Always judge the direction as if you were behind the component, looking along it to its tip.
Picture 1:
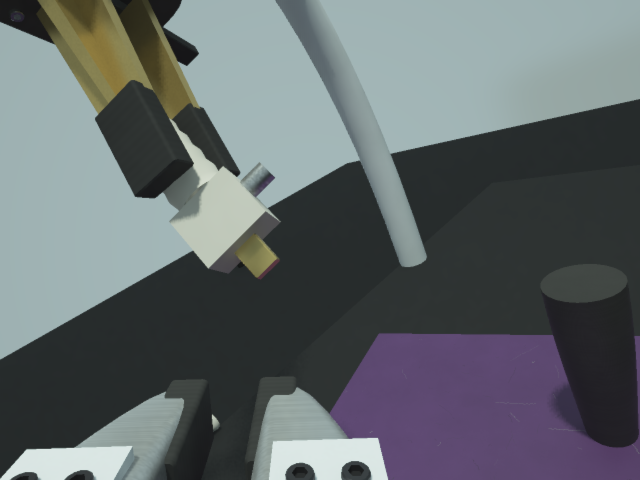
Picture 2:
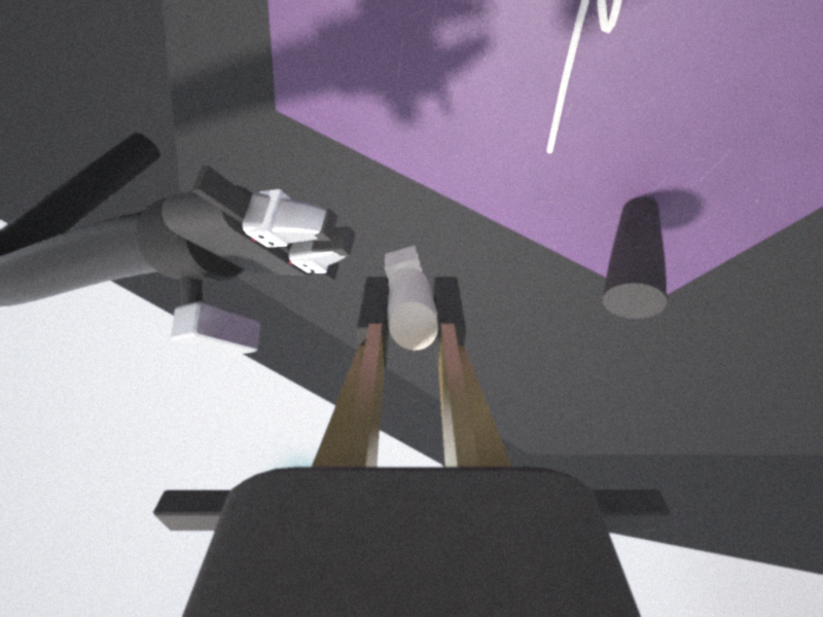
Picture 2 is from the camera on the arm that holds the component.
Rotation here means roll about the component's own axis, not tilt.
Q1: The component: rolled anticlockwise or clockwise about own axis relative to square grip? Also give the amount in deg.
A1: Anticlockwise, 15 degrees
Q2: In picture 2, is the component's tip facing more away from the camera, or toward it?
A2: Away
